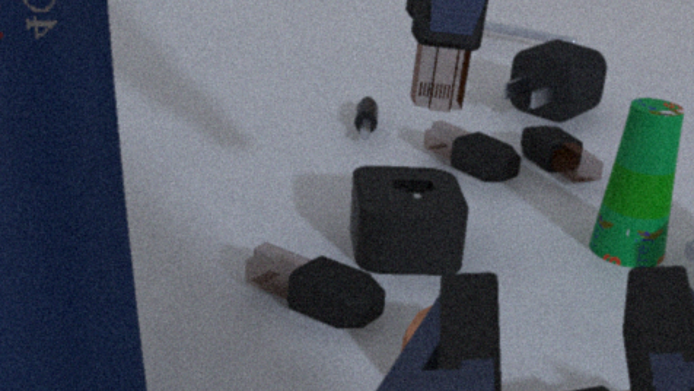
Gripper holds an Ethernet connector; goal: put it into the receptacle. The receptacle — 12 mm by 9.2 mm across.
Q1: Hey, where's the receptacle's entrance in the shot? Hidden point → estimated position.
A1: x=412, y=184
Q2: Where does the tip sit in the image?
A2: x=435, y=104
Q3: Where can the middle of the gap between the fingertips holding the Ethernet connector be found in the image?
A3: x=438, y=27
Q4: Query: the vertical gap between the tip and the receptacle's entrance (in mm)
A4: 36
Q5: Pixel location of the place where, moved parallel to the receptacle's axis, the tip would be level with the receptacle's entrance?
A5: x=422, y=240
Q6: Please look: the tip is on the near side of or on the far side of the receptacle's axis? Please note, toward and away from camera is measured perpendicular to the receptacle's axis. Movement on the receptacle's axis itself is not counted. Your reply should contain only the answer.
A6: near side
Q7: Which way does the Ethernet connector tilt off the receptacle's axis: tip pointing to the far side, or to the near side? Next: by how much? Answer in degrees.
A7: 0 degrees
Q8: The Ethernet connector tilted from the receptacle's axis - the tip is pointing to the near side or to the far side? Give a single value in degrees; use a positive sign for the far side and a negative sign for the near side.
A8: 0
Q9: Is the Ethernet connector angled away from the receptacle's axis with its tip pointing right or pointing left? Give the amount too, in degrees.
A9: 3 degrees left
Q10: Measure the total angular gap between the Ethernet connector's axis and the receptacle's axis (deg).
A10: 3
